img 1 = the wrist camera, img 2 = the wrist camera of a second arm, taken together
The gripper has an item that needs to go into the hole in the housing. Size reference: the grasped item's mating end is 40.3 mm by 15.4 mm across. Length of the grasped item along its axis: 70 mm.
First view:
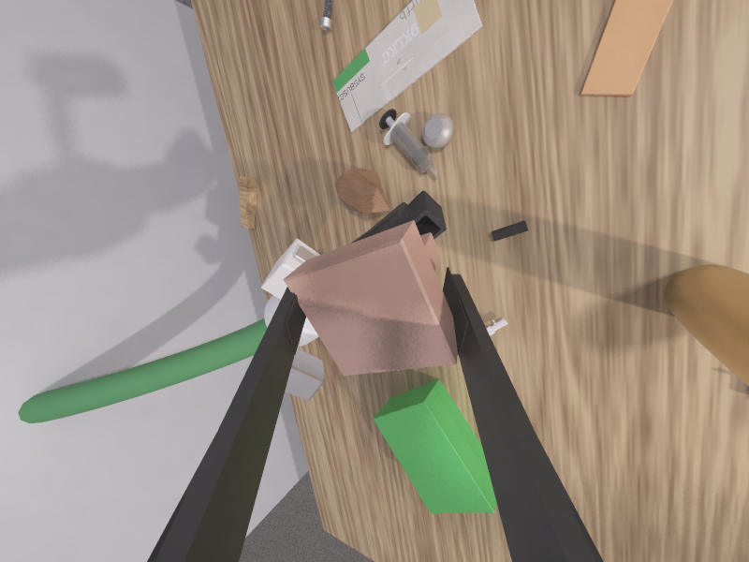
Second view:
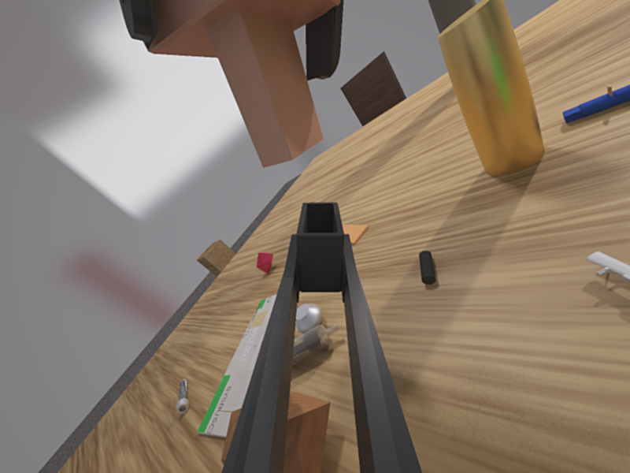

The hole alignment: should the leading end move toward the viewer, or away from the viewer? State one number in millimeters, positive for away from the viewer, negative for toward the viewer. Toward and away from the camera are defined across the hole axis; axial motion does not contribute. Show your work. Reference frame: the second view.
The second view: leading end at (296, 151), hole at (320, 216)
The first view: leading end at (404, 254), hole at (411, 240)
Let g be the gap along the axis, d the offset away from the second view's camera, and s the offset to the right in the second view
s ≈ -11.2 mm
In the second view it looks 30.9 mm out along the axis: 0.93 g + 0.37 d + 0.02 s = 30.9
In the first view it looks 7.8 mm out along the axis: 0.53 g - 0.6 d + 0.6 s = 7.8
Solving: g = 31.9 mm, d = 4.0 mm
=> -4.0

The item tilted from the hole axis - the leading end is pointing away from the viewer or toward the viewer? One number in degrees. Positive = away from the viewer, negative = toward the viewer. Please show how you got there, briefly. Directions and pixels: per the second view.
If it were straight, the item would be seen about 83° from end-on
It's seen about 83° from end-on
Its tail end leans 83 - 83 = 0°
=> 0

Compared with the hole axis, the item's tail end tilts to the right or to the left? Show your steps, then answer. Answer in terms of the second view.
Leading end at (296, 151)
50 mm back along its center line: (252, 21)
If it were straight, that would be at (289, 14)
The difference has a component of 37.7 px to the left
At about 2.6 px/mm, that's 37.7 / 2.6 = 14.5 mm
Its tail end leans asin(14.5 / 50) = 17° that way, so its leading end points to the right
=> Left

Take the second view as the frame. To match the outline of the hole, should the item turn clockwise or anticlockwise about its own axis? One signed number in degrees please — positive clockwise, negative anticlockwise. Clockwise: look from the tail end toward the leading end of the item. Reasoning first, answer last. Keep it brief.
Across its leading end, its midline runs from (283, 155) to (310, 147)
Matched to the hole, that would run from (281, 156) to (311, 146)
So it's rolled about 21° clockwise
=> -21

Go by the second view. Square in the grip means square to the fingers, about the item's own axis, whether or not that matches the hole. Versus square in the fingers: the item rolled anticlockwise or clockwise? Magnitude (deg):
Anticlockwise, 26°
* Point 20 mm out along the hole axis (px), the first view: (412, 256)
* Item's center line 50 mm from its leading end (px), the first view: (380, 296)
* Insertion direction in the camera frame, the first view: [0.08, -0.66, 0.75]
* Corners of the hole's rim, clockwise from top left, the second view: (306, 203), (333, 203), (337, 232), (302, 233)
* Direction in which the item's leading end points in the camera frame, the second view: [0.30, 0.84, 0.46]
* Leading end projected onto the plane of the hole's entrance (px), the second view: (299, 213)
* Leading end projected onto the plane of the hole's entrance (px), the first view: (404, 227)
